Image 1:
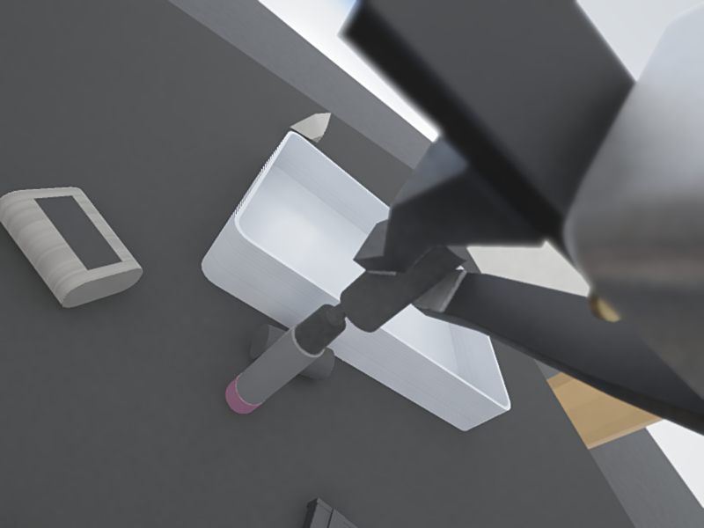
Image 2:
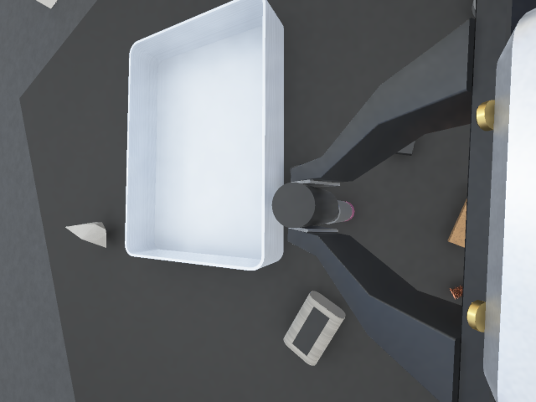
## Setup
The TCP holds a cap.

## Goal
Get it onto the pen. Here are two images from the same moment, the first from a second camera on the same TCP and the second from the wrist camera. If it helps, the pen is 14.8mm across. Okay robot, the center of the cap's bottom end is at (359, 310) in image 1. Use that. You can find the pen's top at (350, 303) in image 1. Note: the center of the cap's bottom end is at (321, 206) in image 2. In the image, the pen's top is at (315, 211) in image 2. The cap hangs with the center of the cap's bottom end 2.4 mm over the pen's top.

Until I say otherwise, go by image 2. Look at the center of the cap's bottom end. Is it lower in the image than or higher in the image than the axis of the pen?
Higher
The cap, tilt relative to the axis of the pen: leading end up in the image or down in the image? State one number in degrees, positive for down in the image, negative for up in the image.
0
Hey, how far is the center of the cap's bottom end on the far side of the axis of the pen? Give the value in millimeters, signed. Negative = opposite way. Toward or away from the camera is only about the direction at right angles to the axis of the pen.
-4
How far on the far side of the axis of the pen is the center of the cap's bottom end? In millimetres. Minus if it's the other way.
-4
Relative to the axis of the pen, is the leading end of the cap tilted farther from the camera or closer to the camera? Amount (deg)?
0°
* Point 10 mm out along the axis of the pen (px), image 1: (367, 288)
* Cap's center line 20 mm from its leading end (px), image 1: (396, 279)
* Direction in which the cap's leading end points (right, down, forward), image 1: [-0.64, 0.60, 0.48]
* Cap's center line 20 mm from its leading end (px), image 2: (310, 206)
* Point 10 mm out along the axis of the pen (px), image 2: (310, 211)
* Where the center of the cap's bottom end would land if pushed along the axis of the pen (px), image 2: (322, 206)
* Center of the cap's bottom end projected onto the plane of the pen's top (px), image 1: (355, 313)
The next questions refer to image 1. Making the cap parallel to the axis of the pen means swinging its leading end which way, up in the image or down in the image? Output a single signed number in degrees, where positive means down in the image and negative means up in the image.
0
